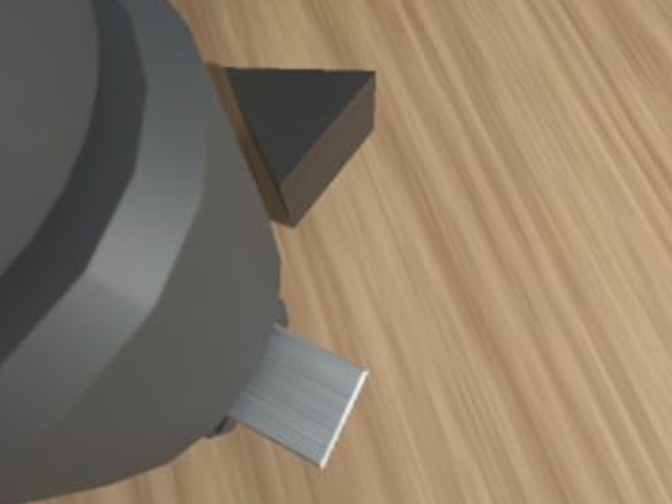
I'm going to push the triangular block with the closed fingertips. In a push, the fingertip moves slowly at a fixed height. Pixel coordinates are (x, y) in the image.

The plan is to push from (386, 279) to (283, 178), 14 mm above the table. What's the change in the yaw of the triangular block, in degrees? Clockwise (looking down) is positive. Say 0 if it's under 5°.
77
